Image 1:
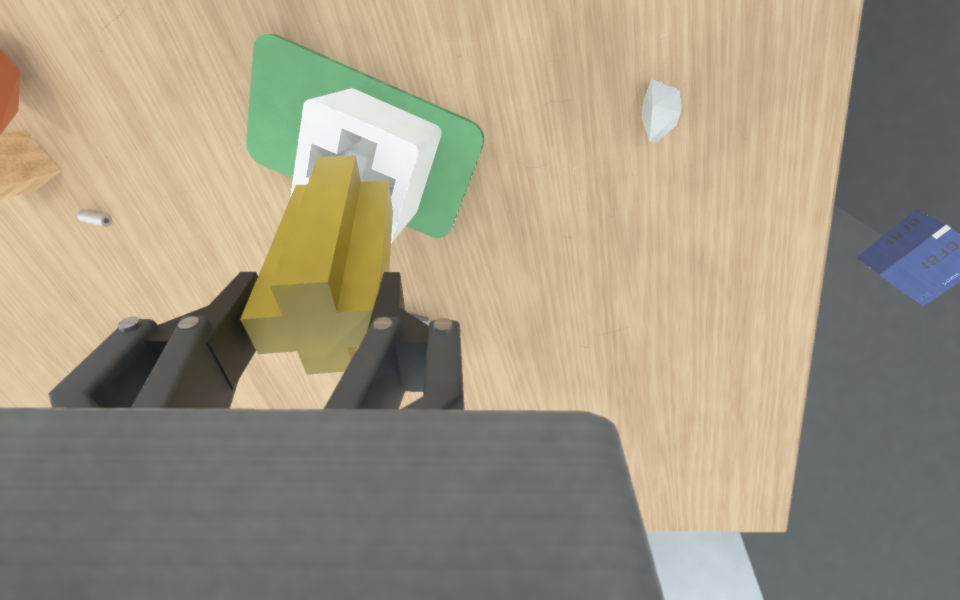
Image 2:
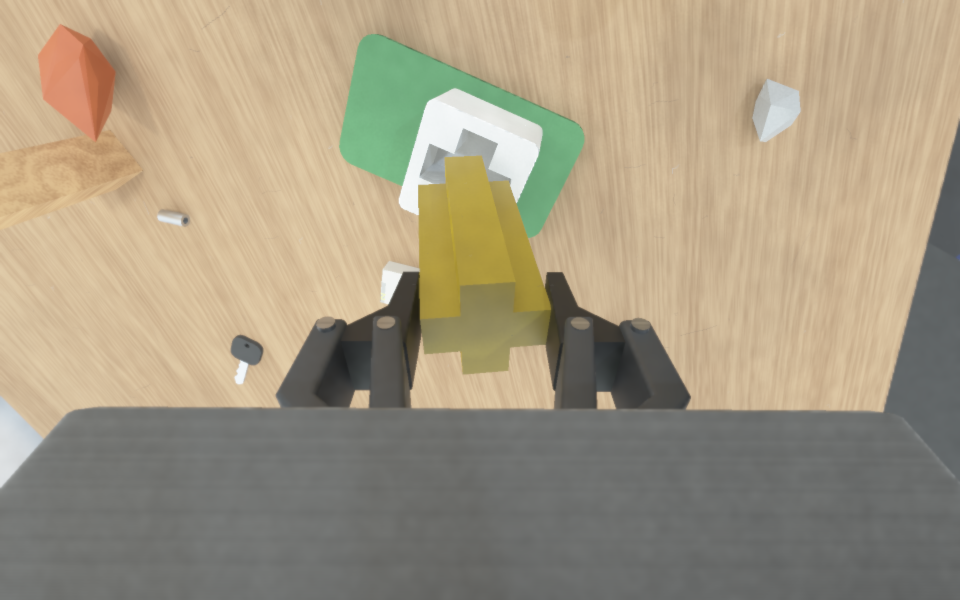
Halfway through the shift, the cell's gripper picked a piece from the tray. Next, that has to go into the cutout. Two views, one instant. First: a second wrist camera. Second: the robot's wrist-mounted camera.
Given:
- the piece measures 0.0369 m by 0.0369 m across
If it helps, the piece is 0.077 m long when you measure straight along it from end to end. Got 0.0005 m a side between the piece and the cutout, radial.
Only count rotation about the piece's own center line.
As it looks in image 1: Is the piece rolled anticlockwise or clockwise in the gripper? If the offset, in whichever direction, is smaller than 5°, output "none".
none
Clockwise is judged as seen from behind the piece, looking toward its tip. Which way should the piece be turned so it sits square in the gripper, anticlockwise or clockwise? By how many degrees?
0°
